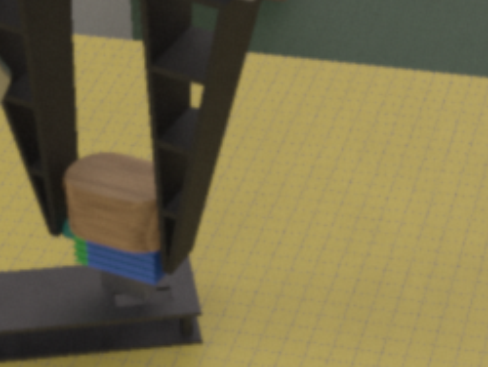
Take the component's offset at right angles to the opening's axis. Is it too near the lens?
No
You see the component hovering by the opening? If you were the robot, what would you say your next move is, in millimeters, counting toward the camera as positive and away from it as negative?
+2.7 mm
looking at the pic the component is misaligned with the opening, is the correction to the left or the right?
to the right
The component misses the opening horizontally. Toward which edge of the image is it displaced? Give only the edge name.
left
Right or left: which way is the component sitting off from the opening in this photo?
left
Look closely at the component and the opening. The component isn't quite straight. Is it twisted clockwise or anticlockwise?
clockwise
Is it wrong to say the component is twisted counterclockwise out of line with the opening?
Yes
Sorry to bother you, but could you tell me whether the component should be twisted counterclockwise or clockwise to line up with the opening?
Counterclockwise
